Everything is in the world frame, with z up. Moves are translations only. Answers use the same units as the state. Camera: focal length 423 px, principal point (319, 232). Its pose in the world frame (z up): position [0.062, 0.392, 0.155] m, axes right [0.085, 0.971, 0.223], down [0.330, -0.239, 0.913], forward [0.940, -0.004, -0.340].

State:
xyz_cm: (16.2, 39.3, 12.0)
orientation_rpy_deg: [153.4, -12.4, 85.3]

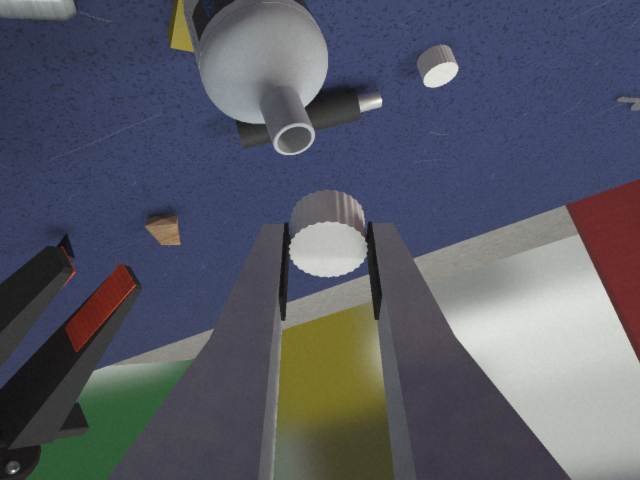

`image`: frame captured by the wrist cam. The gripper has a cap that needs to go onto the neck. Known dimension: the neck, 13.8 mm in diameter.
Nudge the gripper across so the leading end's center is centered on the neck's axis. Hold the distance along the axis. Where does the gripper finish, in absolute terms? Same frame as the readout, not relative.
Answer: (16.7, 39.3, 12.1)
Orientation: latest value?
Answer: [153.4, -12.4, 85.3]
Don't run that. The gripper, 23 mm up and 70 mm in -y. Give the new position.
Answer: (16.2, 32.3, 14.3)
